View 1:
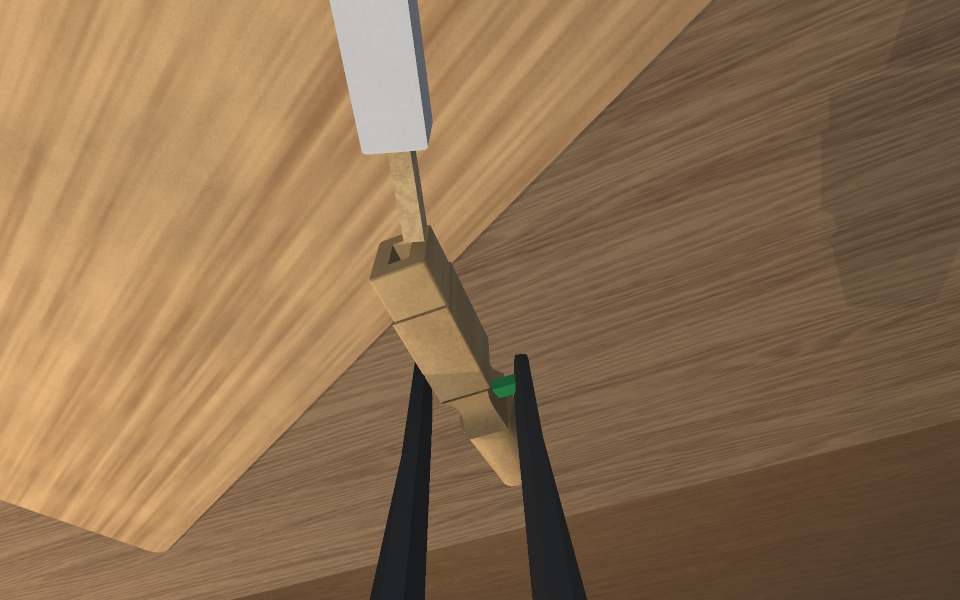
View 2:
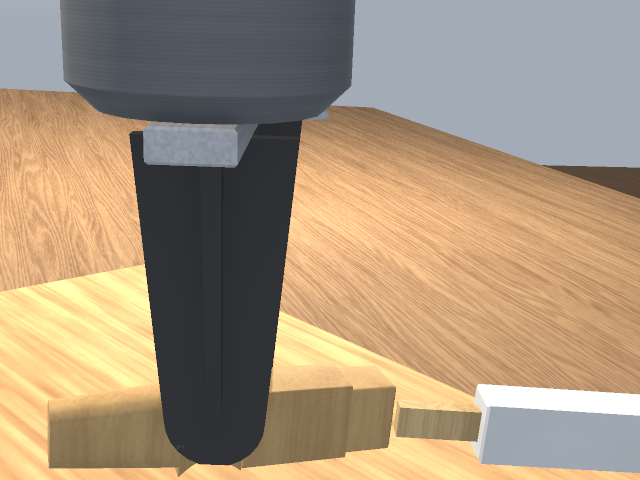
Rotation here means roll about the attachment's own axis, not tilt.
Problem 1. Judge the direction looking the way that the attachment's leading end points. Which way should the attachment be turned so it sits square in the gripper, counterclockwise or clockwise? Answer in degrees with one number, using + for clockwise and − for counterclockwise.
0
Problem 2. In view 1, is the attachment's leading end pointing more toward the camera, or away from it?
Toward
